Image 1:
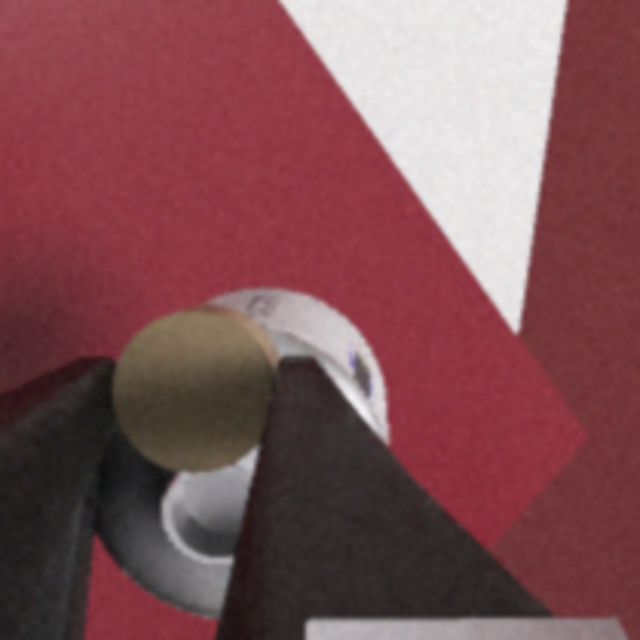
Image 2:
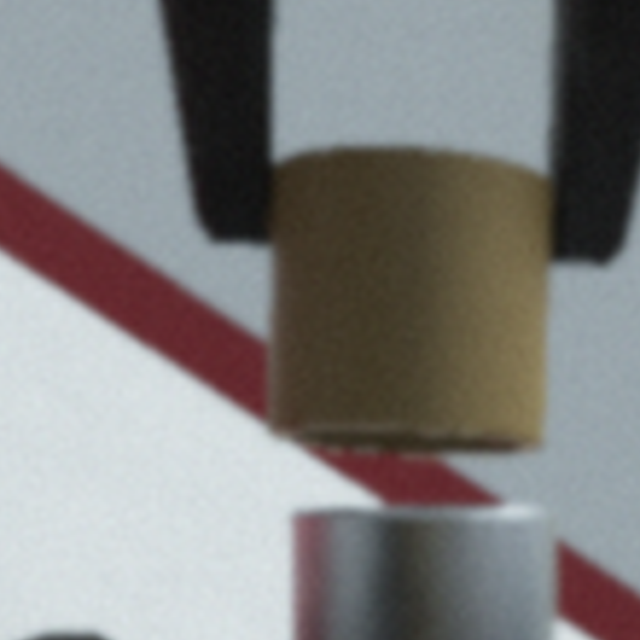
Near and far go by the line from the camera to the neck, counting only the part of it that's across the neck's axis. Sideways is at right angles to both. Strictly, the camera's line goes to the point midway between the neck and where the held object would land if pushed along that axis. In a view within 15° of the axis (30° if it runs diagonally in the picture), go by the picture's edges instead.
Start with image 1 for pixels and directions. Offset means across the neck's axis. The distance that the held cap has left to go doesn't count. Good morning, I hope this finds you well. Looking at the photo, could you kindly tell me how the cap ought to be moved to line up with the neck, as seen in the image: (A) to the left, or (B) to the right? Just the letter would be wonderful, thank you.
B
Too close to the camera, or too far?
Too close.
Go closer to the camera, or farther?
Farther.
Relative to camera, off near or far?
Near
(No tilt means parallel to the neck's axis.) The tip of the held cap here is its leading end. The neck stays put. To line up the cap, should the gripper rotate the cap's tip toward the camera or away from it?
Rotate the tip 5.2° toward the camera.
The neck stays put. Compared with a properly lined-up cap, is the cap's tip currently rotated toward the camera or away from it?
The tip is rotated 5.2° away from the camera.
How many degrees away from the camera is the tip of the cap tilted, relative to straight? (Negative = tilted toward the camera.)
5.2°
